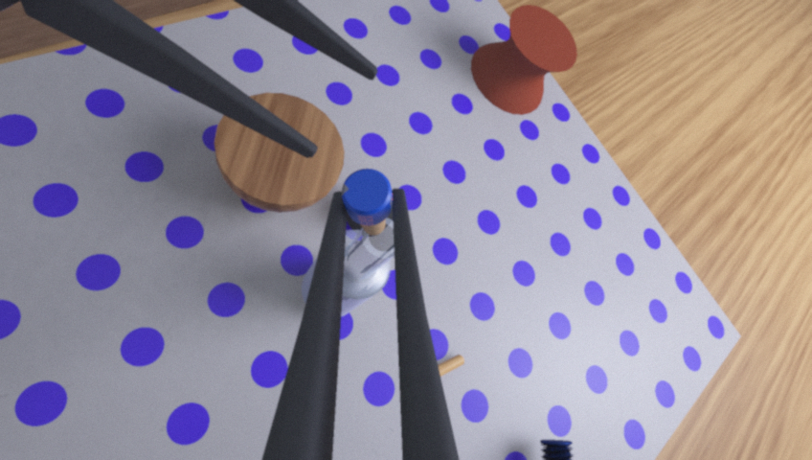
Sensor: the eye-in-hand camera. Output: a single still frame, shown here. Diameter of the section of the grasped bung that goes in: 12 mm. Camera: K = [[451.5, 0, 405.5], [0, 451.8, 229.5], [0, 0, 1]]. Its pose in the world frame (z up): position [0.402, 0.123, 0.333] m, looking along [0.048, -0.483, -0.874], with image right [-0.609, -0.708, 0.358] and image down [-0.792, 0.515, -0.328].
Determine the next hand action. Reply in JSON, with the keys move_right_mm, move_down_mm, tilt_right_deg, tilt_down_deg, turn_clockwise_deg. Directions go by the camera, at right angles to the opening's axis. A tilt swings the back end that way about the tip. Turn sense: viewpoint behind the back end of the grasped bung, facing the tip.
{"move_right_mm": 5.0, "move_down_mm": 4.1, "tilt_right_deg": 21, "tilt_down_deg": -4, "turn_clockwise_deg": 0}

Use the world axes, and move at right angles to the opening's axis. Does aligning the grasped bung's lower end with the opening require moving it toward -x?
yes

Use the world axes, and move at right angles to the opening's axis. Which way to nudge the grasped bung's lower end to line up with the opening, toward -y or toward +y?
-y

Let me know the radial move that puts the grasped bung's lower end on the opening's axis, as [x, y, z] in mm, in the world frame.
[-6.4, -1.1, 0.0]

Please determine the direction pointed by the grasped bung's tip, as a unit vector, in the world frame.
[-0.18, -0.31, -0.93]

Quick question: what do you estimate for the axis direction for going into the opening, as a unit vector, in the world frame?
[0.00, 0.00, -1.00]

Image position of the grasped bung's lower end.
[373, 224]

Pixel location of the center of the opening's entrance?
[382, 237]

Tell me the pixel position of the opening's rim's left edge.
[368, 235]

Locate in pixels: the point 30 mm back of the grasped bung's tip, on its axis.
[368, 198]

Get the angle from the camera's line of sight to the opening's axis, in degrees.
26 deg

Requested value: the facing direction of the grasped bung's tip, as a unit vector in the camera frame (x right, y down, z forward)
[0.00, 0.29, 0.96]

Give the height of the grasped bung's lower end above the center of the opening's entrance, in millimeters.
3 mm

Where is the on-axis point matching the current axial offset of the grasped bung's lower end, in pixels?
[385, 235]

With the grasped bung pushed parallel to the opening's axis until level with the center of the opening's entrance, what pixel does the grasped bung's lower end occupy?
[371, 226]
